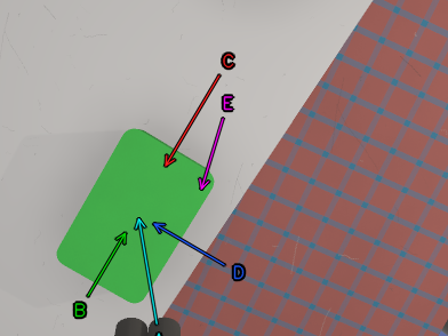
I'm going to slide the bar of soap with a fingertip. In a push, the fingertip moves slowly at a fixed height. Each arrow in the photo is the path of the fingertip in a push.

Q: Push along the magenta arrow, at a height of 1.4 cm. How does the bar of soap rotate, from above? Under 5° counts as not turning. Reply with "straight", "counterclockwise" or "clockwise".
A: clockwise
